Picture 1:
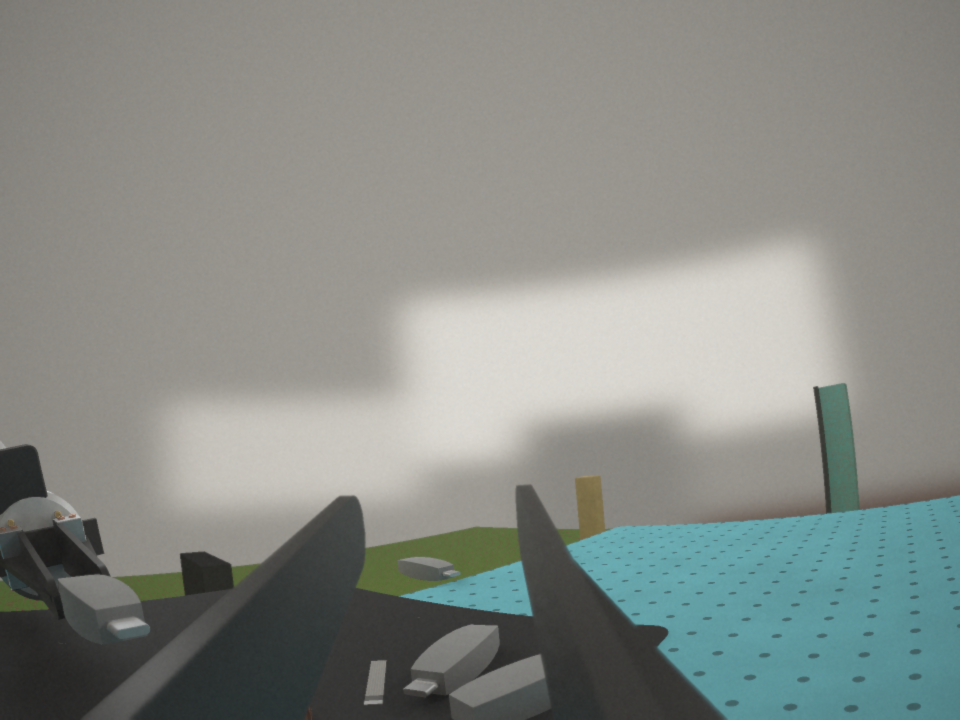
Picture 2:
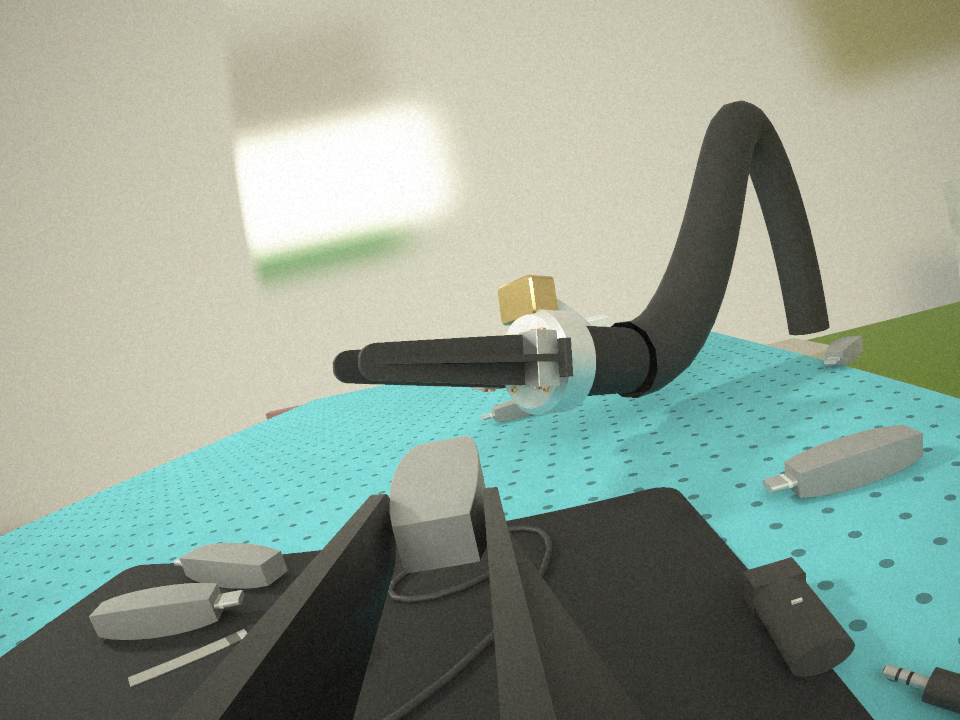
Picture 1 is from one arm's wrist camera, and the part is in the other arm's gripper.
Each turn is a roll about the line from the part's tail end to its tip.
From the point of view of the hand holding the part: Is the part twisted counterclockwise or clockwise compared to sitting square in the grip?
Counterclockwise

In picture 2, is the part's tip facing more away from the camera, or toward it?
Away
